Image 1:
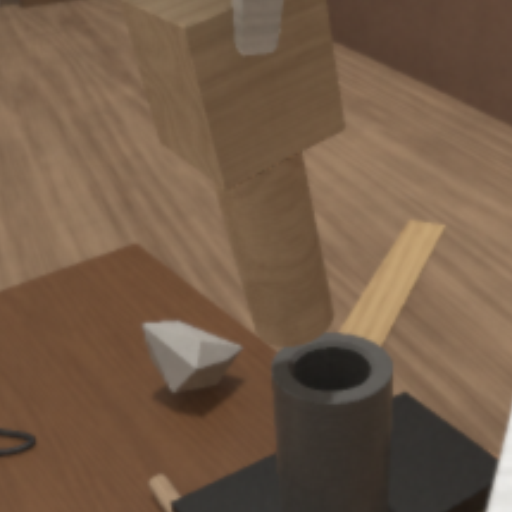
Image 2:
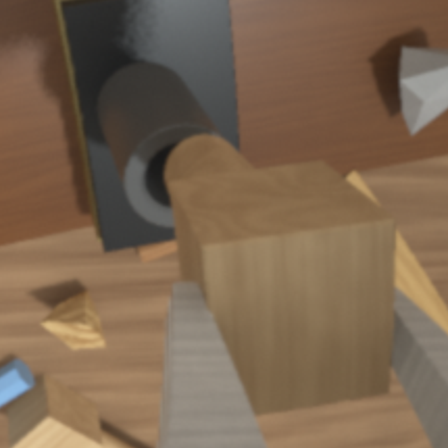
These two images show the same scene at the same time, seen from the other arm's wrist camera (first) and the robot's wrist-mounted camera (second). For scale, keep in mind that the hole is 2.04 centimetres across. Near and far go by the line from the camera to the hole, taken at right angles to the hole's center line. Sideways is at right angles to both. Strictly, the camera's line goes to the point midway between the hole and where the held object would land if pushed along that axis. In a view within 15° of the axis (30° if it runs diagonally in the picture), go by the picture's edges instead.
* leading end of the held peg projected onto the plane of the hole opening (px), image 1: x=296, y=372
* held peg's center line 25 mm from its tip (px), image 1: x=273, y=236
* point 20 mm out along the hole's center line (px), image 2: x=199, y=215
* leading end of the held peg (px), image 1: x=294, y=318
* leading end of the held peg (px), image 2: x=204, y=173

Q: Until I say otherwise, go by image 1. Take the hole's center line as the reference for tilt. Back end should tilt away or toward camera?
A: away

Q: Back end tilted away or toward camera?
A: toward

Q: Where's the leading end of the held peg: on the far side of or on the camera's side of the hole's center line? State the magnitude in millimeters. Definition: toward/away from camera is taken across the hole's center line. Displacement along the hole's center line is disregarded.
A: 3.0 mm to the camera's side

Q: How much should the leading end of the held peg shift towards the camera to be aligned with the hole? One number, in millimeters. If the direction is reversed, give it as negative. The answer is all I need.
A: -3.0
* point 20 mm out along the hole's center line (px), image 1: x=331, y=298
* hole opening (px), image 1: x=332, y=365
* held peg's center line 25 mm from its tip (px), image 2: x=224, y=203
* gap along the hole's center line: 16.4 mm

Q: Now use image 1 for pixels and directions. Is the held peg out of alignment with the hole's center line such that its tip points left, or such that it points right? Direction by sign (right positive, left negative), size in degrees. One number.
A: +9

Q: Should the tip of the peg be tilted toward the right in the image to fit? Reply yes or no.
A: no
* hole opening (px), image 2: x=181, y=178

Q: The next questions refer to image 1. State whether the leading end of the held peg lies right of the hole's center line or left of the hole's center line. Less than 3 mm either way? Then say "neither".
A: left
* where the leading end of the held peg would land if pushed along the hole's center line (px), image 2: x=188, y=146
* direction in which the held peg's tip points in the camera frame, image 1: [0.08, 0.71, 0.70]

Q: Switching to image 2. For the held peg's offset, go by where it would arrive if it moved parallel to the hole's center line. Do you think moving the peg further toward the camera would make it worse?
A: Yes

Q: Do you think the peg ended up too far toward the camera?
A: Yes
